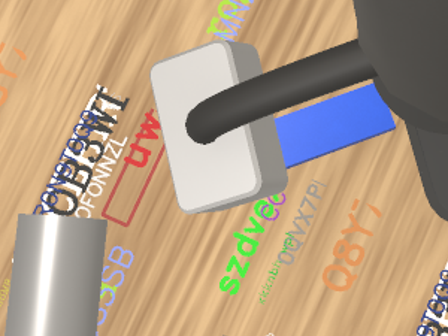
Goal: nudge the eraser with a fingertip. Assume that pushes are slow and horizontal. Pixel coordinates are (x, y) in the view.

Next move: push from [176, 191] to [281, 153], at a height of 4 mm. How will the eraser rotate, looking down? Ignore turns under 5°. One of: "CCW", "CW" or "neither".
neither
